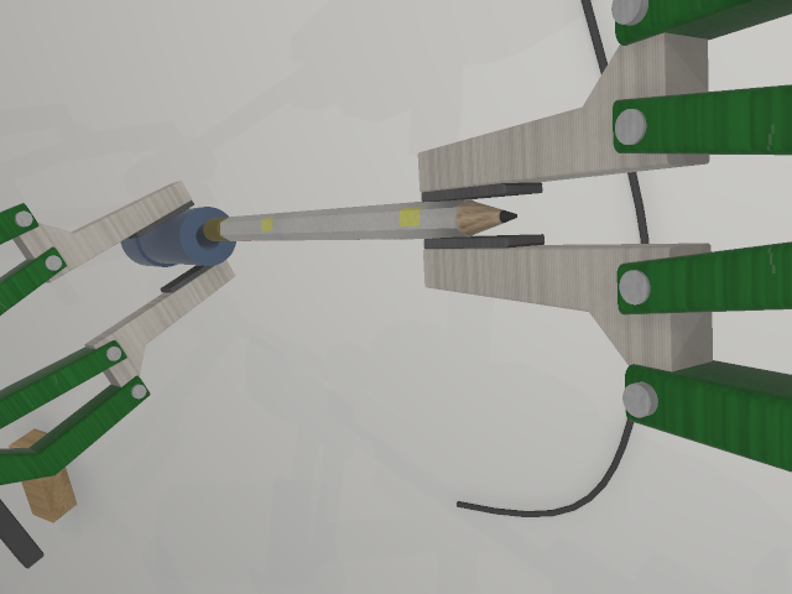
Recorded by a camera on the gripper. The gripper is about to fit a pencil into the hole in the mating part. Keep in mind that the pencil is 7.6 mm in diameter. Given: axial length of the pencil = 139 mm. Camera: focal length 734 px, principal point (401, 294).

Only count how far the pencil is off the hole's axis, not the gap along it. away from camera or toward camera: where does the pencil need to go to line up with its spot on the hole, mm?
away from camera, 0.9 mm
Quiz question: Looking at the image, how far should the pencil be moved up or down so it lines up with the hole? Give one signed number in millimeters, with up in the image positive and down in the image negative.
-2.1 mm
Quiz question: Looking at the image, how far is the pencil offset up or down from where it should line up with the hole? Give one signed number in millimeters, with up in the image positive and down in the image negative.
+2.1 mm
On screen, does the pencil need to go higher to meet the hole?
No
